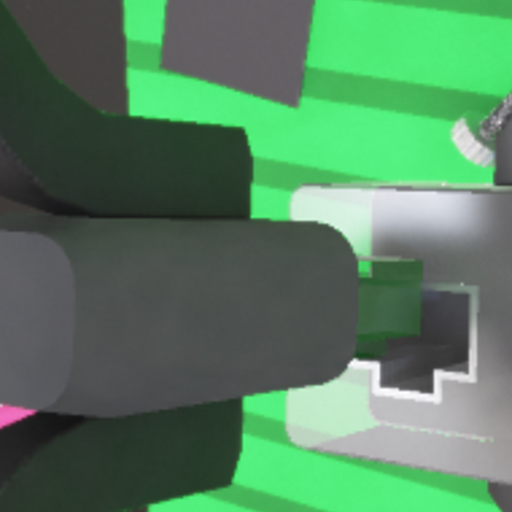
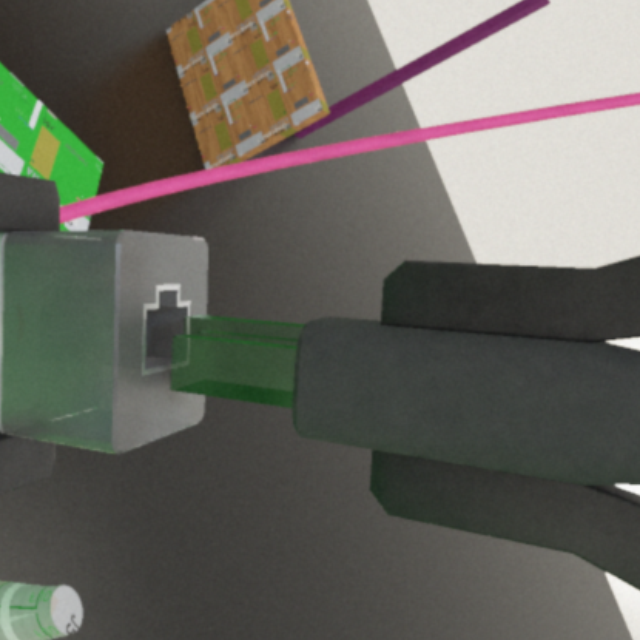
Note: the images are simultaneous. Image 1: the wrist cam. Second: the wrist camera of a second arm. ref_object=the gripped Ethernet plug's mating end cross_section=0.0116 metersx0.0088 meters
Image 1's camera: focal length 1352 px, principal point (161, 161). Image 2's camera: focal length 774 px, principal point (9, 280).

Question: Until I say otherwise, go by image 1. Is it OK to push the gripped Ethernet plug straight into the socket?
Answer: No. Tilt the gripped Ethernet plug's back end 2° down in the image, pivoting on its tip. Move the gripped Ethernet plug 3.7 mm down in the image and 2.8 mm towards the camera. Then guide it straight in.
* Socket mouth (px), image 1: (407, 327)
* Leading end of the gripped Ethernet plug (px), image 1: (366, 292)
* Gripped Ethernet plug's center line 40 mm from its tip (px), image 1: (59, 311)
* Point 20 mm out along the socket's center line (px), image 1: (288, 350)
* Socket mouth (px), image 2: (167, 336)
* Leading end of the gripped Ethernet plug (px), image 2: (188, 358)
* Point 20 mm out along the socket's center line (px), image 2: (337, 349)
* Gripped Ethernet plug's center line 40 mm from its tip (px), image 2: (578, 406)
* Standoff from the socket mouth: 1.3 mm
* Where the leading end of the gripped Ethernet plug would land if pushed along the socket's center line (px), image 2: (178, 357)
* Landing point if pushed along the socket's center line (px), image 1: (373, 291)
